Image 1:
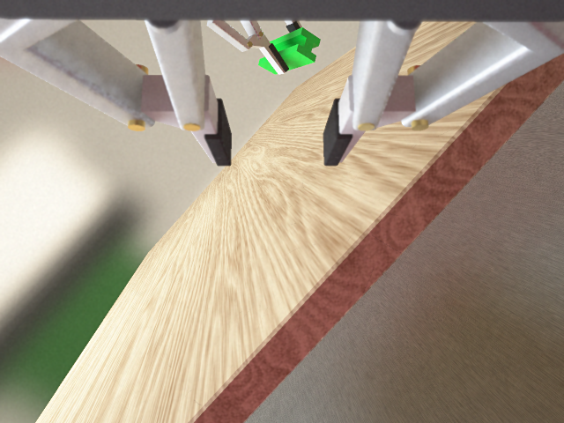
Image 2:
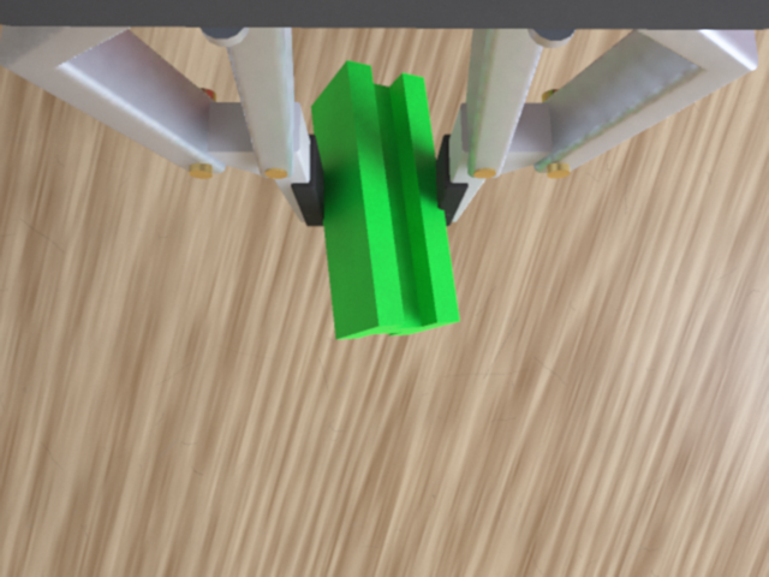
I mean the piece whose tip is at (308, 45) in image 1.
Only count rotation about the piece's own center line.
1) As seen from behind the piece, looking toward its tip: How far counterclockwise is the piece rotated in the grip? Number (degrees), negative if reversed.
-29
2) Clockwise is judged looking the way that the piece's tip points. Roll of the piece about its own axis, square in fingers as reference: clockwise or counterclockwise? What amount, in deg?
Clockwise, 29°
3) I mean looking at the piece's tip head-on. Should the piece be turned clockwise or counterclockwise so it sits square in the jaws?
Clockwise
